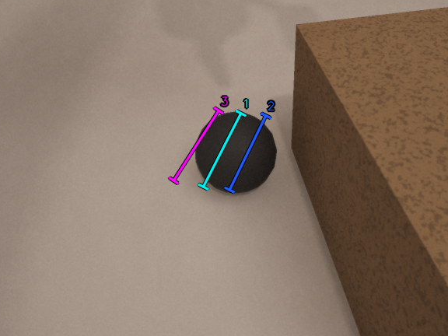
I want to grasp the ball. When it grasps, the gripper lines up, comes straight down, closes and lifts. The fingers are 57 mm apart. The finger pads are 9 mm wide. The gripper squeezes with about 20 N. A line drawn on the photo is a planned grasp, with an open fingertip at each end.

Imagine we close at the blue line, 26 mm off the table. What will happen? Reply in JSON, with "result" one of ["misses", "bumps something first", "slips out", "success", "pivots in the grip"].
{"result": "success"}
